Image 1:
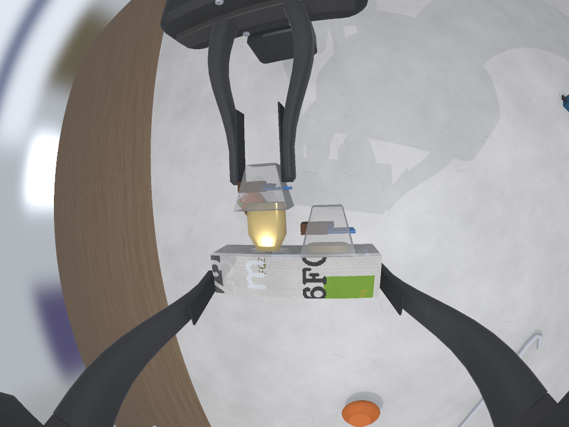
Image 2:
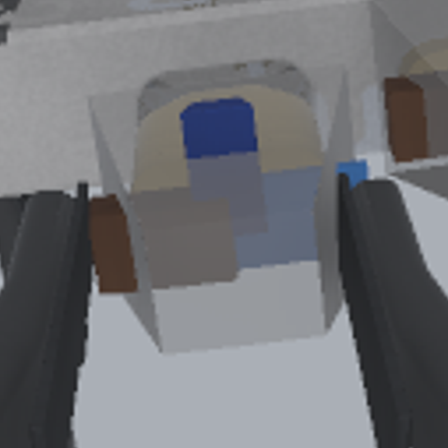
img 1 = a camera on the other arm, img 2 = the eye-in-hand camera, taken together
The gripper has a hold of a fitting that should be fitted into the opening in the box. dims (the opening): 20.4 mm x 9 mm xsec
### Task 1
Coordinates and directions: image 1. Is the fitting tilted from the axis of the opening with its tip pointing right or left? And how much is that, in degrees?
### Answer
0 degrees
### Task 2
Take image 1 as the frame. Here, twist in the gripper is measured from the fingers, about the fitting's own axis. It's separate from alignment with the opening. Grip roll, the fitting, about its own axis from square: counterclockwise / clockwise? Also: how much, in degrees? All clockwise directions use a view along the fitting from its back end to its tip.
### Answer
5 degrees counterclockwise
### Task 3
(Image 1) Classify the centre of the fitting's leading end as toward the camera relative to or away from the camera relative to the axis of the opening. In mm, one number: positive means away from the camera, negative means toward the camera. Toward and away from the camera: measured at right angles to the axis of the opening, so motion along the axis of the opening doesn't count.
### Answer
0
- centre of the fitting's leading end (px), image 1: (268, 249)
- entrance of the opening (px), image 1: (268, 250)
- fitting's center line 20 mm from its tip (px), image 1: (265, 211)
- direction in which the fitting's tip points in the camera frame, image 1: [0.05, 0.99, 0.10]
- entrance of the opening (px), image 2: (224, 105)
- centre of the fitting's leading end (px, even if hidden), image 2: (225, 108)
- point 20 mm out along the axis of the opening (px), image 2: (229, 175)
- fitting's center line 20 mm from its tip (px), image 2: (229, 177)
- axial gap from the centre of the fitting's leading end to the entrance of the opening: 0 mm
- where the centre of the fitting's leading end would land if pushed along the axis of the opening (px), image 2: (225, 107)
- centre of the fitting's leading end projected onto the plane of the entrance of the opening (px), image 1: (268, 250)
